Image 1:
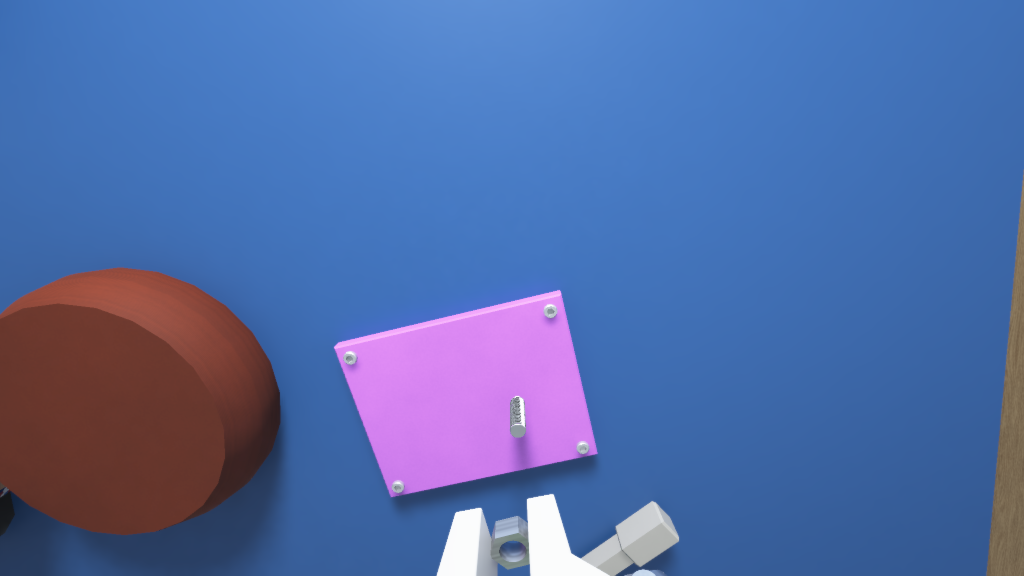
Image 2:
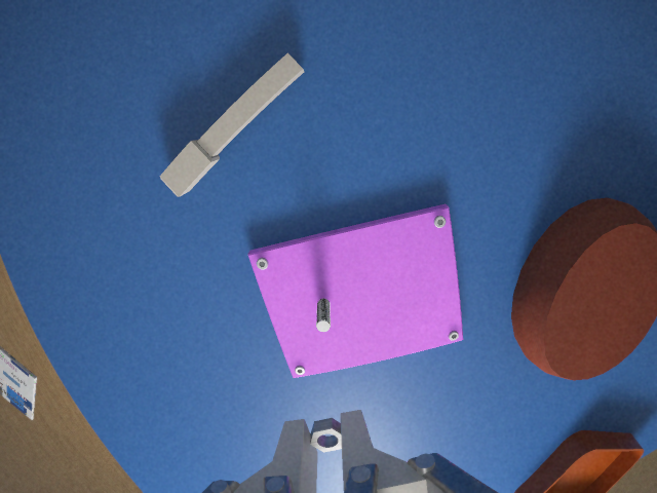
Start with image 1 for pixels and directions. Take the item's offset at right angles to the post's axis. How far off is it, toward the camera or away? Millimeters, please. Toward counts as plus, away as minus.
+6.1 mm
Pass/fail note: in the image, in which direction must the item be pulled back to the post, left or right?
Right
